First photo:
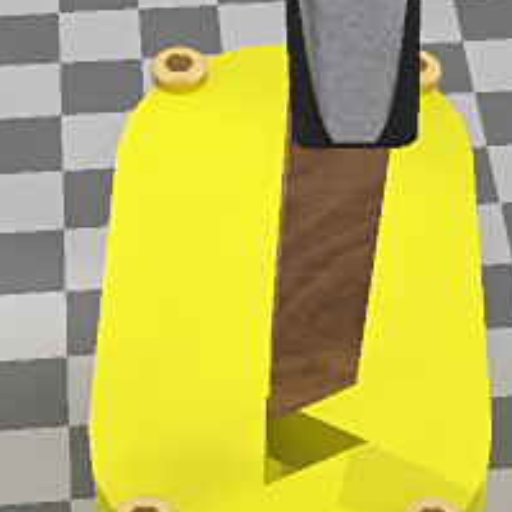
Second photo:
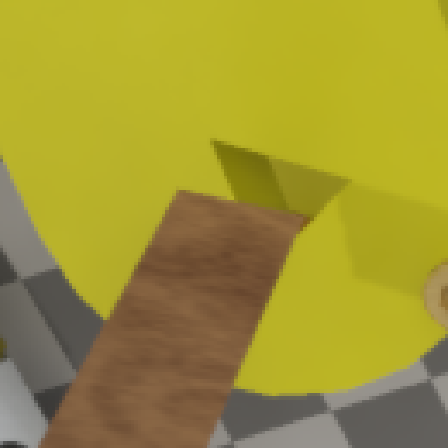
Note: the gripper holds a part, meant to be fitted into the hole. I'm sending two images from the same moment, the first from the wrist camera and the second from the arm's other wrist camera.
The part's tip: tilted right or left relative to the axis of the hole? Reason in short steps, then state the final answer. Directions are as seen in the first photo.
Tip at x=298, y=384
30 mm back along its center line: x=320, y=152
If it were straight, that would be at x=296, y=92
The difference has a component of 23.9 px right
At about 14.42 px/mm, that's 23.9 / 14.42 = 1.7 mm
Its back end leans asin(1.7 / 30) = 3° that way, so its tip points left
Answer: left
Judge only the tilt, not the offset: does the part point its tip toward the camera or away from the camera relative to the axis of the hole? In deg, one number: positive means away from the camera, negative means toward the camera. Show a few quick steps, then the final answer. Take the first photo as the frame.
If it were straight, the part would be seen about 43° from end-on
It's seen about 32° from end-on
Its back end leans 43 - 32 = 11° toward the camera, so its tip points away from the camera
Answer: 11
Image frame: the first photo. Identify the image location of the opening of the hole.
x=299, y=440
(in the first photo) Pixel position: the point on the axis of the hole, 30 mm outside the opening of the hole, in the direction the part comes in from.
x=298, y=169
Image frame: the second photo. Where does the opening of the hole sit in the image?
x=275, y=196
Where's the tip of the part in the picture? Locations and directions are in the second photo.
x=239, y=230
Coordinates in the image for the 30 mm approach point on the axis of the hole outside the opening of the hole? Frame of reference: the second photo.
x=102, y=346
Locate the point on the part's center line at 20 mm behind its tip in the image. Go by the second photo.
x=167, y=382
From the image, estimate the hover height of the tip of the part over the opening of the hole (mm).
7.2 mm
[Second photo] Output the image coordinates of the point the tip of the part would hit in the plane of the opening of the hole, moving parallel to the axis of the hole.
x=275, y=199
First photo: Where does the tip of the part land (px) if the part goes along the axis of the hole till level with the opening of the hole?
x=298, y=442
